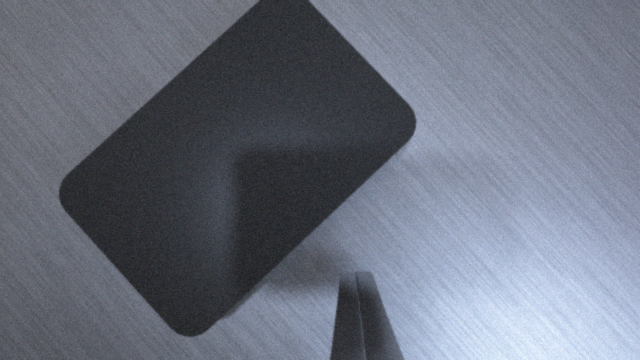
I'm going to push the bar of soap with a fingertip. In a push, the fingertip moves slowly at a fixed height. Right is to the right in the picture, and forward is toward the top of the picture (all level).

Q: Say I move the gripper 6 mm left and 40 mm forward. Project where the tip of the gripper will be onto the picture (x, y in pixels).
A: [334, 145]

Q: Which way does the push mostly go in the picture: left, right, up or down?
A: up

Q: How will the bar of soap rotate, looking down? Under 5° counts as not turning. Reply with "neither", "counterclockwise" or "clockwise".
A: counterclockwise
